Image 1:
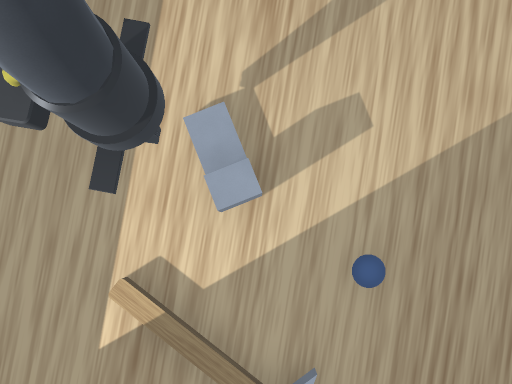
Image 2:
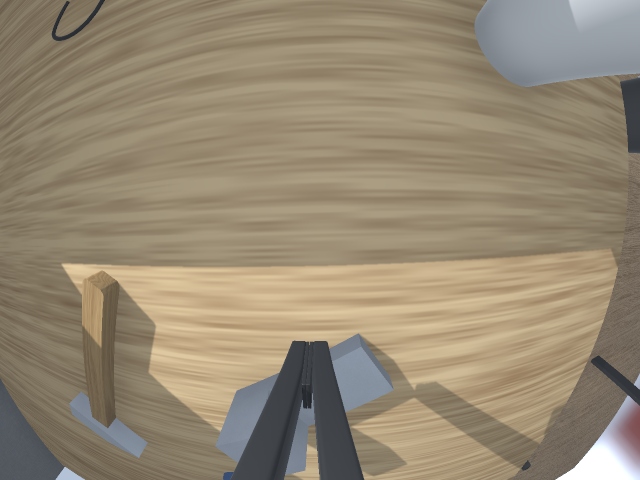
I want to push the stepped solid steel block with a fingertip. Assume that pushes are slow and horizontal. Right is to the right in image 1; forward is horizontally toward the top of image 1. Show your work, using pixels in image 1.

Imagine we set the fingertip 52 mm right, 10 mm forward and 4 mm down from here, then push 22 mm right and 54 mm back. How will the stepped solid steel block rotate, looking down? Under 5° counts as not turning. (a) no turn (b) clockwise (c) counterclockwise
Center of mass: (227, 170)
Path: (209, 124) to (232, 182)
The line of the push goes through the center of mass.
That leaves almost no lever to turn it.
Answer: a
